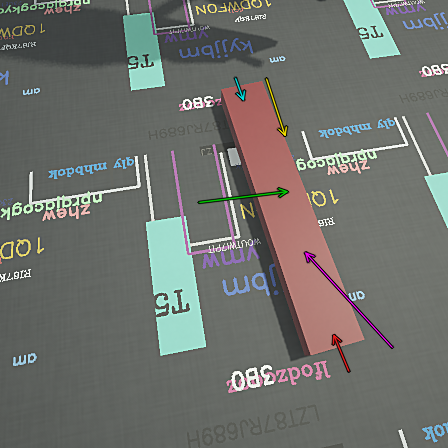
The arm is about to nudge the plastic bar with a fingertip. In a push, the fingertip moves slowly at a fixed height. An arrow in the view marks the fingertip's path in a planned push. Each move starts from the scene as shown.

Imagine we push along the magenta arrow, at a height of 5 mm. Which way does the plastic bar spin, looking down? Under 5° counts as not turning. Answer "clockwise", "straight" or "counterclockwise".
clockwise

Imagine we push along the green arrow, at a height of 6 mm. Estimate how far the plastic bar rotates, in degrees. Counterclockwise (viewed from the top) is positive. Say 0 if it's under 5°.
-16

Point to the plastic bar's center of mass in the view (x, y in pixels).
(280, 201)
